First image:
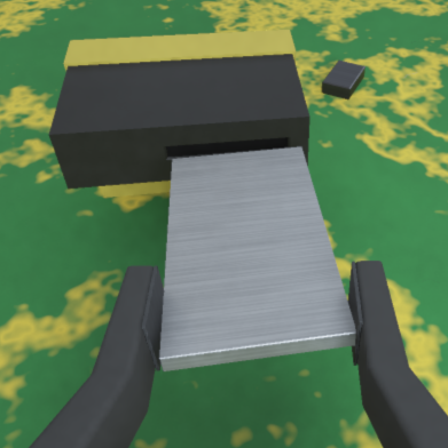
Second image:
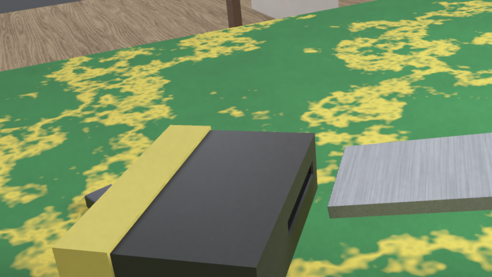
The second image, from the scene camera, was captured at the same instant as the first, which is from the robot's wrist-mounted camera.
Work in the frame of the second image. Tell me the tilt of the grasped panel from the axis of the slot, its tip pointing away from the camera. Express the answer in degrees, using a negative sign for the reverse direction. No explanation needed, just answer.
4

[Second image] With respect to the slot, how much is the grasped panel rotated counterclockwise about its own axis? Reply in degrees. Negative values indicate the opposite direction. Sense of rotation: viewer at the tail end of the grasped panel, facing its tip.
1

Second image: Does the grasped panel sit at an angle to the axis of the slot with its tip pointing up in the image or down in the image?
Down

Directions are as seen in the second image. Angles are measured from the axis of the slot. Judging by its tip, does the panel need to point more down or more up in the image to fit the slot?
up
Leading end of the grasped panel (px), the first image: [238, 158]
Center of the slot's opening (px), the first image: [228, 148]
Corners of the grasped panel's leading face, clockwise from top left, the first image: [172, 158], [301, 146], [301, 157], [174, 170]
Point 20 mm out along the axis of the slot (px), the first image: [231, 185]
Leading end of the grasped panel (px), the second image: [338, 179]
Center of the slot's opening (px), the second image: [301, 195]
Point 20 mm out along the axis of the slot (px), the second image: [356, 199]
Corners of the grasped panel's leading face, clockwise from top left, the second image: [345, 146], [347, 156], [329, 218], [327, 206]
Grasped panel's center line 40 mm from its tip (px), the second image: [454, 170]
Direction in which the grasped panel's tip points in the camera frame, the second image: [-0.94, 0.10, 0.34]
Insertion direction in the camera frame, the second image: [-0.96, -0.03, 0.28]
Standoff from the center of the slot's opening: 13 mm
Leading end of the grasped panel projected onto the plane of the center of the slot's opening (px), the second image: [302, 177]
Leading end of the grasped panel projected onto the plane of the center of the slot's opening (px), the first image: [235, 135]

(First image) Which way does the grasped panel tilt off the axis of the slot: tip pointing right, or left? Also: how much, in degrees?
0 degrees

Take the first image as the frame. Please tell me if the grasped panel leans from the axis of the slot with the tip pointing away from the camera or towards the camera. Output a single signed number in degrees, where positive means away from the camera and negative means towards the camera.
8

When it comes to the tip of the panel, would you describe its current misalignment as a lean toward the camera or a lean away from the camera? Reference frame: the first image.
Away
